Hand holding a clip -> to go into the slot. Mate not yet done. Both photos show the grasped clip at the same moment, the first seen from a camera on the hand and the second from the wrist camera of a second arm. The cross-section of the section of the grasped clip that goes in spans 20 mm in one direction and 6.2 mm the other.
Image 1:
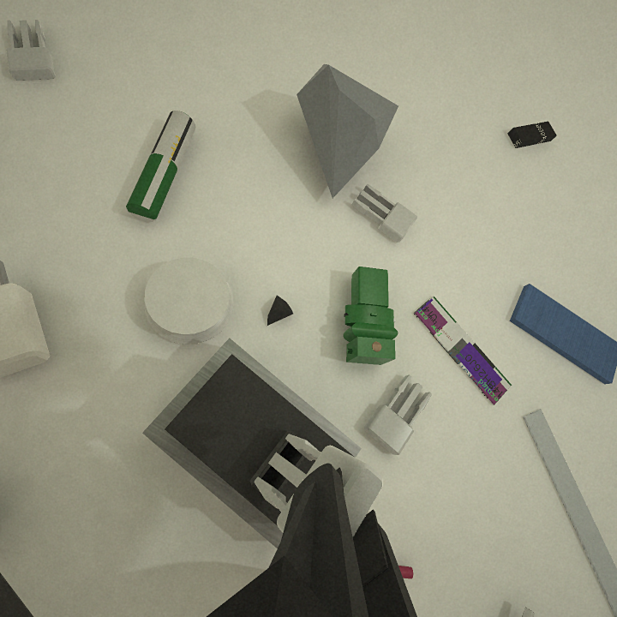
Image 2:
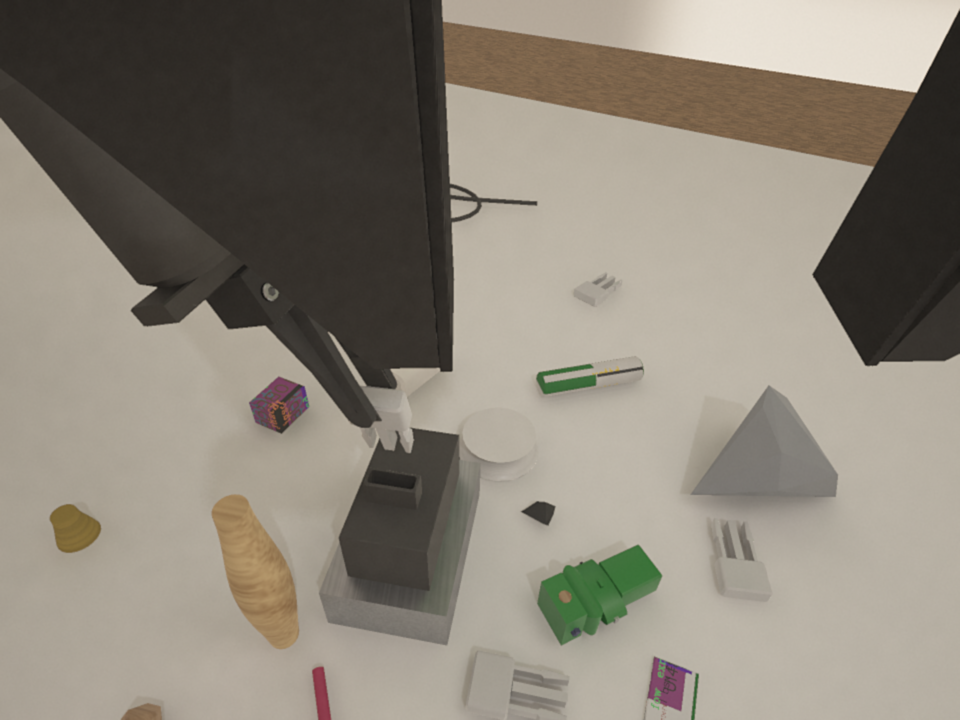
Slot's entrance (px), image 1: x=282, y=466
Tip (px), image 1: x=278, y=462
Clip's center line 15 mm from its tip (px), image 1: x=297, y=477
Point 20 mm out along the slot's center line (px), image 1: x=291, y=471
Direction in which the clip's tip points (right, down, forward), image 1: [-0.44, 0.07, 0.90]
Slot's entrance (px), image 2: x=392, y=479
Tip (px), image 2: x=391, y=443
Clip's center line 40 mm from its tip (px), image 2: x=373, y=400
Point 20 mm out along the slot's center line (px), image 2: x=388, y=449
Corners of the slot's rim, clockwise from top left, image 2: x=371, y=469, x=417, y=476, x=413, y=489, x=366, y=482
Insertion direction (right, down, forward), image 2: [-0.02, 0.76, 0.65]
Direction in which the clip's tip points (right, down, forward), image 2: [0.04, 0.52, 0.85]
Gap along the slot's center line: 18.1 mm
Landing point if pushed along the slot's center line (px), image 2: x=394, y=470
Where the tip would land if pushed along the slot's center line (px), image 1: x=272, y=458
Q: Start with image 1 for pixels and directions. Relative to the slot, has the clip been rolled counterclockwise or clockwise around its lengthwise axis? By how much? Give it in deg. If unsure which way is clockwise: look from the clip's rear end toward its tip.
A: Counterclockwise, 1 deg
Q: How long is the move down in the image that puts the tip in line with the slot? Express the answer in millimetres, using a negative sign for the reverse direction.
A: 2.7
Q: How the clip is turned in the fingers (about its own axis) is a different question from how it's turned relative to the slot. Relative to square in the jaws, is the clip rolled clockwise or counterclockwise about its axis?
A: Counterclockwise
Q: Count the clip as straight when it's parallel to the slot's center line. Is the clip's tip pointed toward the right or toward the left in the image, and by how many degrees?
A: Toward the left, 15°
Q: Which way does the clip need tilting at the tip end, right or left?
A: Right
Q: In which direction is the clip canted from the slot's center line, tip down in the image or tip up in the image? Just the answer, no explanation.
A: Up
